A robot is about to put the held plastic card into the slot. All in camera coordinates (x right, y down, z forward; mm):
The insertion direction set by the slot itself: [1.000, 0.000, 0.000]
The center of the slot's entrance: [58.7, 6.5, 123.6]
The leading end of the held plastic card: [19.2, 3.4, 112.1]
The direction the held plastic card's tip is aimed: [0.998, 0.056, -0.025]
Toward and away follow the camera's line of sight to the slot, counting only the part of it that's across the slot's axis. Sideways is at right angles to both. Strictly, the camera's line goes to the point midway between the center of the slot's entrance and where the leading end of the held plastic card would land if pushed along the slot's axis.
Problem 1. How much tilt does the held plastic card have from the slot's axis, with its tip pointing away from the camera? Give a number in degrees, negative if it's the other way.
-1

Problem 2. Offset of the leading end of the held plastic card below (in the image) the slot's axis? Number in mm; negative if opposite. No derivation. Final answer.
-2.6

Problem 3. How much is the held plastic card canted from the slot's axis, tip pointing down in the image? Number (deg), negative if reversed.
3

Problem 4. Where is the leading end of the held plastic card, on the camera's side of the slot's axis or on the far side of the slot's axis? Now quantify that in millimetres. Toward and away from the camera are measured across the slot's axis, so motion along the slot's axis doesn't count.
Camera's side, 11.6 mm
